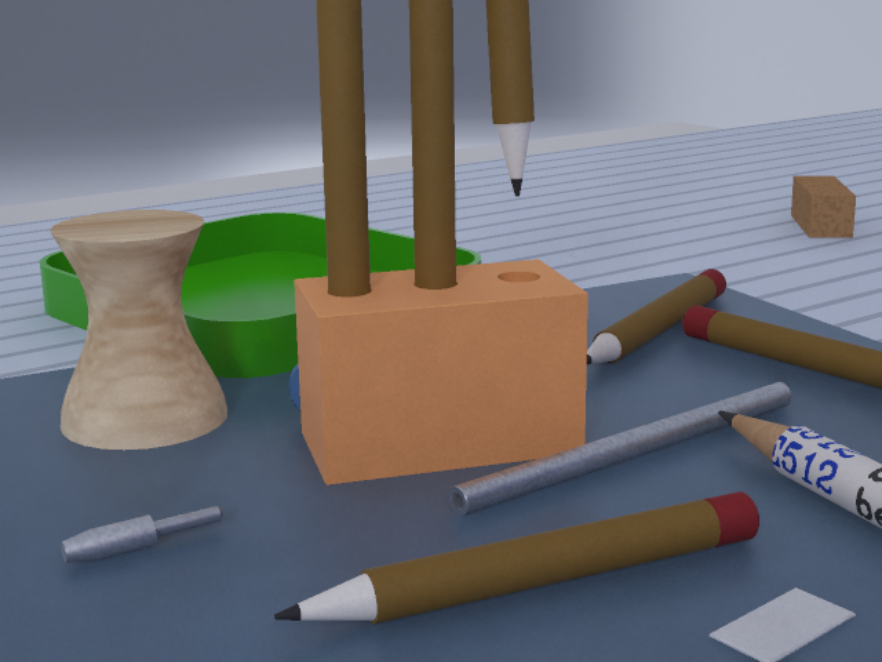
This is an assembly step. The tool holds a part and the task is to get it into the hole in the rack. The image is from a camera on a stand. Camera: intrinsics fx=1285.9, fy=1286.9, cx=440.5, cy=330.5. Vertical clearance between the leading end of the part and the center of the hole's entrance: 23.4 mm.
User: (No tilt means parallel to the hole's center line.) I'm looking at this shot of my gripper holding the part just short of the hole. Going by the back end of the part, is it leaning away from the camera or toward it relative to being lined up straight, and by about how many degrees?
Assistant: Away from the camera, 4°

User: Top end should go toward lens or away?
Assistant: toward

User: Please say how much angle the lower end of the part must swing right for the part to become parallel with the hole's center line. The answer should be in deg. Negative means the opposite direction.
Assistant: -3

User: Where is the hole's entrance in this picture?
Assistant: (518, 276)

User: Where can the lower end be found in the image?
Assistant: (517, 196)

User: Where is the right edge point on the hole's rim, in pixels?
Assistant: (540, 276)

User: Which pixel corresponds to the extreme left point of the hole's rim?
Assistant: (497, 276)

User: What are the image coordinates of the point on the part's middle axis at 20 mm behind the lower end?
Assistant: (513, 125)

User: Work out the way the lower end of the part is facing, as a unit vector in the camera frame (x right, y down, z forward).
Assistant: [0.07, 0.97, 0.22]

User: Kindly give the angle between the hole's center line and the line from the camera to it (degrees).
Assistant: 75

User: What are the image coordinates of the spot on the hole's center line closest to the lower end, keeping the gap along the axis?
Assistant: (519, 196)

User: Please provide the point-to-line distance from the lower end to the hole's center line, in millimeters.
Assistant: 0.8
